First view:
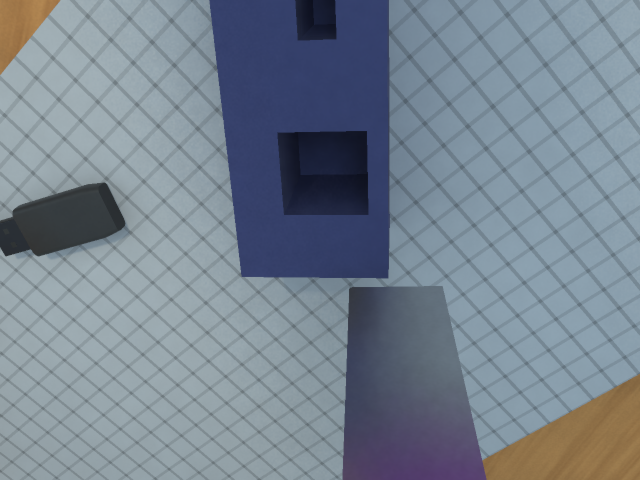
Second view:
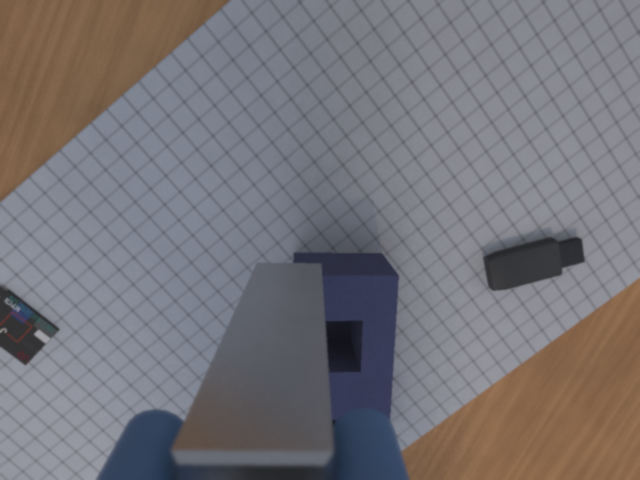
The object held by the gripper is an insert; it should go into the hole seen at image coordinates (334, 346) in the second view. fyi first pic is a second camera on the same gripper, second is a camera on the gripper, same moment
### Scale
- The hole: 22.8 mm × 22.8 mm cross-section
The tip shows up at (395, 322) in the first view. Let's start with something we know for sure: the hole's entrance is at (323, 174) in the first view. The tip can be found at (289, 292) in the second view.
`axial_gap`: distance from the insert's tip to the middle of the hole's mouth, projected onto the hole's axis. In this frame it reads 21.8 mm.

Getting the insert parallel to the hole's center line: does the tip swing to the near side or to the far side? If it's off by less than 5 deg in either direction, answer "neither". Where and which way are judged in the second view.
neither
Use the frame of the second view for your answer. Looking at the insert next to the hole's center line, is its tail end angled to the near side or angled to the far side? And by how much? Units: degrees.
Near side, 1.5 deg
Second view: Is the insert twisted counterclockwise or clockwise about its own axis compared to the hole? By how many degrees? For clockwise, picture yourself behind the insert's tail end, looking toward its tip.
0.0 deg
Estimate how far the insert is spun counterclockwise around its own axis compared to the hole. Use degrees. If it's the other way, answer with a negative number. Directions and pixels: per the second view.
0.0
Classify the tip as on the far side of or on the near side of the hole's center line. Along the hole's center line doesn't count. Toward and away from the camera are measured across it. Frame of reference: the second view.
Near side
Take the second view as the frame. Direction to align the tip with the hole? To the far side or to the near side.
Far side
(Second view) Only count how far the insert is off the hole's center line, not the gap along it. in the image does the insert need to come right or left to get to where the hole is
right
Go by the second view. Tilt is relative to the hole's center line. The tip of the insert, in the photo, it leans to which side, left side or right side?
right
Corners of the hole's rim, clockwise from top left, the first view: (277, 132), (366, 130), (368, 214), (283, 215)
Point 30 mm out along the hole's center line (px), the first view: (309, 220)
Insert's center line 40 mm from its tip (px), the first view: (405, 441)
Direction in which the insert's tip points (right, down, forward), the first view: [0.06, -0.44, 0.90]
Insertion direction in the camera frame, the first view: [0.11, -0.42, 0.90]
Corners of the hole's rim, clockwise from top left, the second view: (306, 320), (362, 320), (360, 372), (305, 372)
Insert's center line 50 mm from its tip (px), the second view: (279, 356)
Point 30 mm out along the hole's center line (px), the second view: (342, 385)
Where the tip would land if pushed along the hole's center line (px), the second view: (289, 274)
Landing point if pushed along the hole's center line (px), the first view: (395, 280)
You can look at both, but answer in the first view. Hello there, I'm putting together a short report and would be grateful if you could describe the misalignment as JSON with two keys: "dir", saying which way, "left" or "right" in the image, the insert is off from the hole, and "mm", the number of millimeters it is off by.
{"dir": "right", "mm": 22.6}
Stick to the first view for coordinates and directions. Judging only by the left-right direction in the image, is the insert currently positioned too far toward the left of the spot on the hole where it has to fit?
No
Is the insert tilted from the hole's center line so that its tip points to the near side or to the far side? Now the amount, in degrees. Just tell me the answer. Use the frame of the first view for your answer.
Near side, 0.7 deg
